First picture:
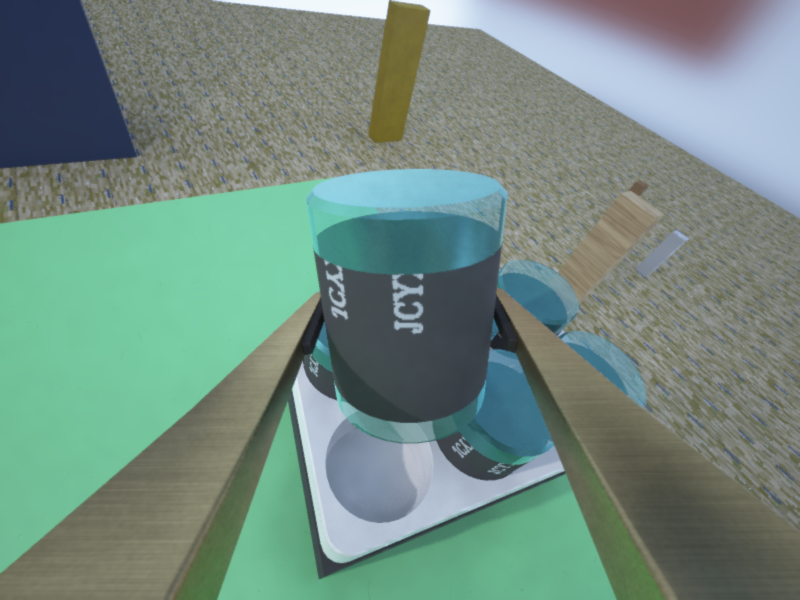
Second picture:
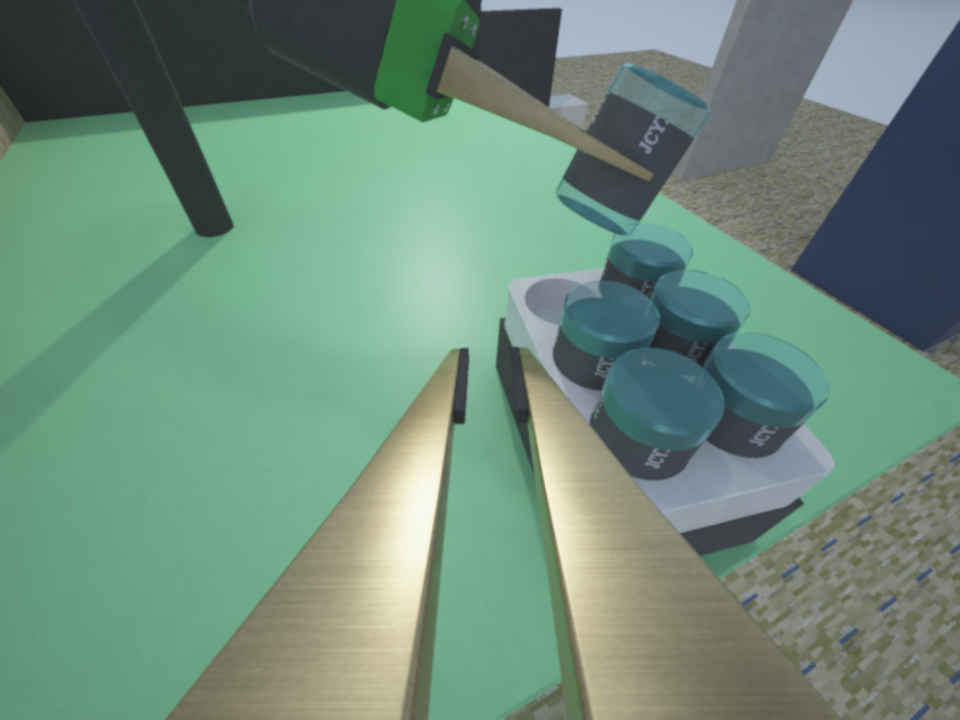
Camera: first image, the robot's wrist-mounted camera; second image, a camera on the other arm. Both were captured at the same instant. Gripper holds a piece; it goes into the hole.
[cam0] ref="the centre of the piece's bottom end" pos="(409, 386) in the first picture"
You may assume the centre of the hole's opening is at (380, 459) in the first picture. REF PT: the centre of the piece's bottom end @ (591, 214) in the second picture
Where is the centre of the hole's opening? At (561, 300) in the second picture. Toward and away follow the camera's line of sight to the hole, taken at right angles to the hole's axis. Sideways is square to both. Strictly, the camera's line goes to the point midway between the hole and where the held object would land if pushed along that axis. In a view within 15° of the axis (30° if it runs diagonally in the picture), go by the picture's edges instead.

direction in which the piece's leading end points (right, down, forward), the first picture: [0.03, 0.87, 0.49]
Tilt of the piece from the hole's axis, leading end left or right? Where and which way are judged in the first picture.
right
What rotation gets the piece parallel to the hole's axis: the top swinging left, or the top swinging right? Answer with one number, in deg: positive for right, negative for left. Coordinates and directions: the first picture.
21.7
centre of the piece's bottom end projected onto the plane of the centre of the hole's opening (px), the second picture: (571, 300)
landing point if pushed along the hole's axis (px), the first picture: (379, 444)
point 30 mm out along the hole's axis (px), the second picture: (569, 265)
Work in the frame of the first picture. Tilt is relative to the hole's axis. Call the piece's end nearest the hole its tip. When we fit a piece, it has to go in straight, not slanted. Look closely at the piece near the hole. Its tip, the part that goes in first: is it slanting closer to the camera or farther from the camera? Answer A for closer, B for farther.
A
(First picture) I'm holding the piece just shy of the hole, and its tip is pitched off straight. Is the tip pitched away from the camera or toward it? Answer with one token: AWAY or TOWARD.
TOWARD
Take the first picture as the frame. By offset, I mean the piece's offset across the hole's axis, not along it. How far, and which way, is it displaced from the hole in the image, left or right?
4.3 mm left
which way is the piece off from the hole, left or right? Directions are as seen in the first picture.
left
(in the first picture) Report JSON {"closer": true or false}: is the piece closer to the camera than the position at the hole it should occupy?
{"closer": false}
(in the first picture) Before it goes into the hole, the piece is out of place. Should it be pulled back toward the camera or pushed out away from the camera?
Pulled back
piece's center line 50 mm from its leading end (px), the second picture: (641, 130)
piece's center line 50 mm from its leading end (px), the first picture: (407, 260)
